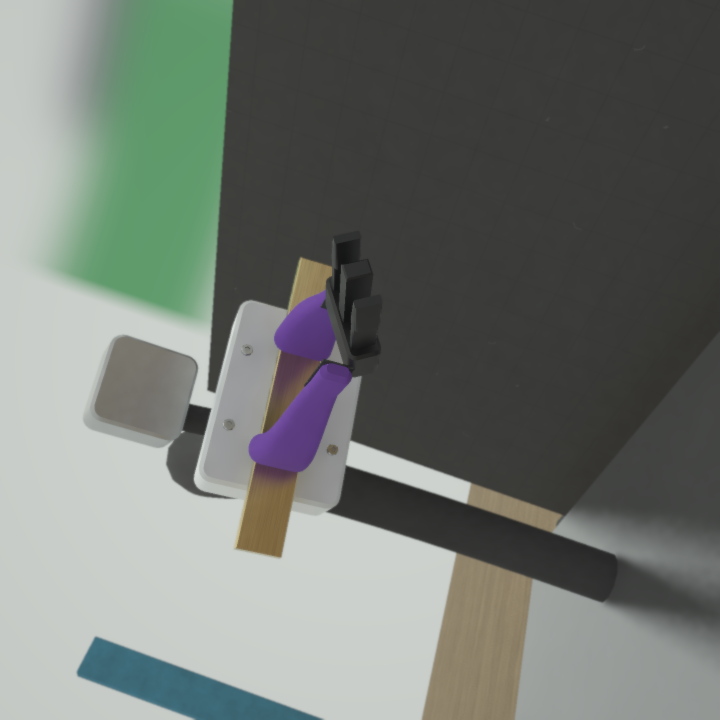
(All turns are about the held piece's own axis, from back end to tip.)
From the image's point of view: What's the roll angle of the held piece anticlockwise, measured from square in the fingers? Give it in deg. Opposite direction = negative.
26
